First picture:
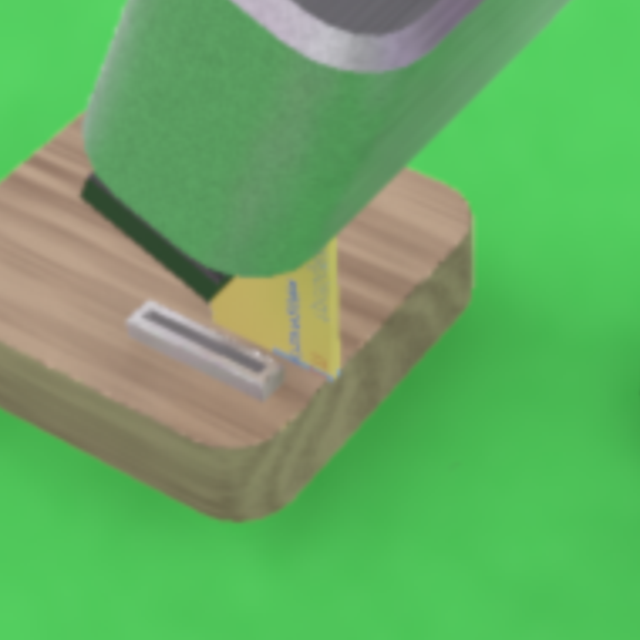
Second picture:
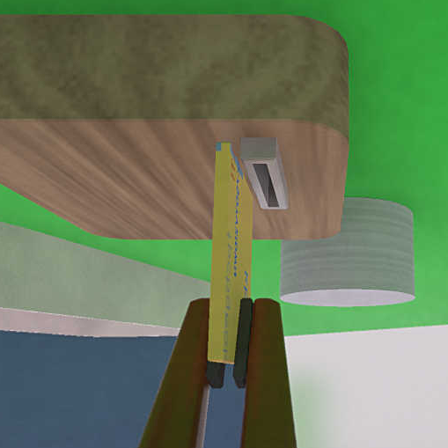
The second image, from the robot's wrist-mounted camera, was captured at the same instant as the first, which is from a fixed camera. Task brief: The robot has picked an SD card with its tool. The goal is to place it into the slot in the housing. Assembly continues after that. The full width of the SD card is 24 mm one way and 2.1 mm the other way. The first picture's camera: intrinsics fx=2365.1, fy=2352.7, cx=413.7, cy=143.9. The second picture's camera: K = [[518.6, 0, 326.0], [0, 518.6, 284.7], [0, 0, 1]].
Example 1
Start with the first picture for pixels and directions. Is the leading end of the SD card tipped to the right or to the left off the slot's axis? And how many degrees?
0.8 deg left
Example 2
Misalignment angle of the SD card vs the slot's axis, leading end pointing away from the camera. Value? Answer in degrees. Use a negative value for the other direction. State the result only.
0.7
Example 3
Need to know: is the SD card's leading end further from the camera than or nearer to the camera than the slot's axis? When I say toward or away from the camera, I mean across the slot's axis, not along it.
nearer
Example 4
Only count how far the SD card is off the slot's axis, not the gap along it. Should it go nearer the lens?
No
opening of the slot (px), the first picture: (204, 340)
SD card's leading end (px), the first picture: (275, 348)
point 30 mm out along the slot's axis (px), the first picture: (189, 205)
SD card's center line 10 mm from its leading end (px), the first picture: (273, 304)
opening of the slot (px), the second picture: (267, 188)
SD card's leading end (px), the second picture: (237, 173)
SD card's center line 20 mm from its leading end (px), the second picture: (233, 289)
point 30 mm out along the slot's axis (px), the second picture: (264, 344)
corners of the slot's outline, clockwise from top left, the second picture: (252, 163), (266, 163), (279, 207), (268, 207)
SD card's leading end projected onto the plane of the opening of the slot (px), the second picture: (237, 164)
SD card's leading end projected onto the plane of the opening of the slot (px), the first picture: (276, 354)
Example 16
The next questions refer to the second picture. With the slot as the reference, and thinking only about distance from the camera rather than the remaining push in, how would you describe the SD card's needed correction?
Further from the camera
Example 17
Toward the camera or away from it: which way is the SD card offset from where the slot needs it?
Toward
